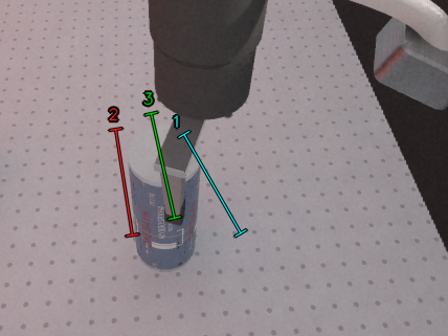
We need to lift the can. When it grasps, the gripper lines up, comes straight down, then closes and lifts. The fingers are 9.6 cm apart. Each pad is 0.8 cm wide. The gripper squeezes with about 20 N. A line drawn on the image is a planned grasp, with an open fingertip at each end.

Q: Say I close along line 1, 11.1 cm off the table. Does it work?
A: No.
